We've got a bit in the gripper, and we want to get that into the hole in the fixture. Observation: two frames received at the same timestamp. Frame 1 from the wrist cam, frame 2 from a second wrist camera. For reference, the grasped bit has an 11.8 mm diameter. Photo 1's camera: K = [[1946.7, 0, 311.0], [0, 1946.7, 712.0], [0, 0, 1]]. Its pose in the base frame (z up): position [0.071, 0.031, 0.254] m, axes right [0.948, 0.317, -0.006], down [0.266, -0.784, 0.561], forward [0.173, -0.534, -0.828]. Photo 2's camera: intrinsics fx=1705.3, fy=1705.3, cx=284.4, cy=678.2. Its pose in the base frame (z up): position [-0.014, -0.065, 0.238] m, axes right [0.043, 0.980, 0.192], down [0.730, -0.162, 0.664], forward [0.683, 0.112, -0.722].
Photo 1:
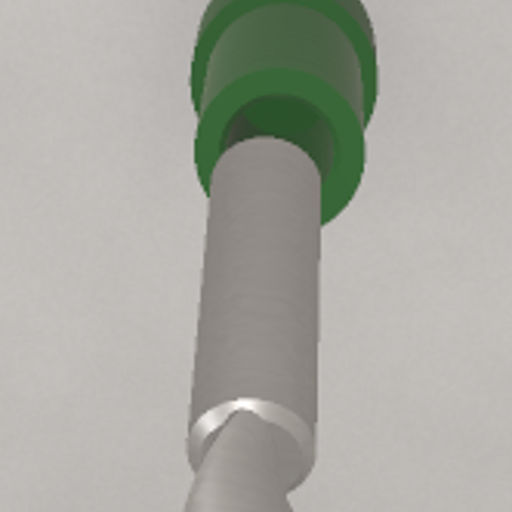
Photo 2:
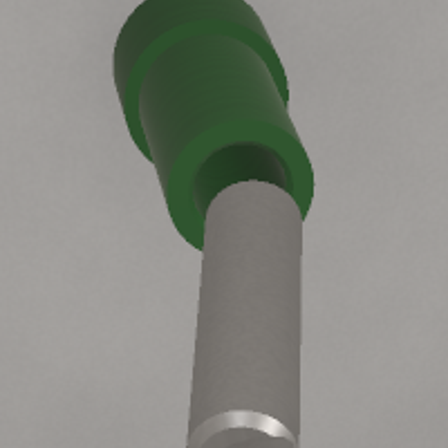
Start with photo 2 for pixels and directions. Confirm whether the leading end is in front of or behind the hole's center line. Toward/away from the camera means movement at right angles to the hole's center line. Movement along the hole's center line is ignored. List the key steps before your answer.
Photo 2: leading end at (254, 218), hole at (240, 191)
Photo 1: leading end at (266, 181), hole at (279, 154)
Let g be the gap along the axis, d the offset away from photo 2's camera, and s the offset to the right in photo 2
s ≈ 0.3 mm
In photo 2 it looks 3.6 mm out along the axis: 0.47 g + 0.88 d = 3.6
In photo 1 it looks -1.3 mm across the axis (right is positive): 1.0 d - 0.02 s = -1.3
Solving: g = 10.1 mm, d = -1.3 mm
Answer: in front

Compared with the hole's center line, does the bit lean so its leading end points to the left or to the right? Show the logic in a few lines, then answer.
Leading end at (254, 218)
30 mm back along its center line: (247, 366)
If it were straight, that would be at (303, 347)
The difference has a component of 59.5 px to the left
At about 9.14 px/mm, that's 59.5 / 9.14 = 6.5 mm
Its tail end leans asin(6.5 / 30) = 13° that way, so its leading end points to the right
Answer: right
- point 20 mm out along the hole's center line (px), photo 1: (275, 218)
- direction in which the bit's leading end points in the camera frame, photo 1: [0.01, -0.73, 0.69]
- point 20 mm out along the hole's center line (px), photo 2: (270, 269)
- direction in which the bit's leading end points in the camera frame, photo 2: [0.01, -0.73, 0.69]
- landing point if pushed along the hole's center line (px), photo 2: (240, 182)
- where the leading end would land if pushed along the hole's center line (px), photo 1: (268, 151)
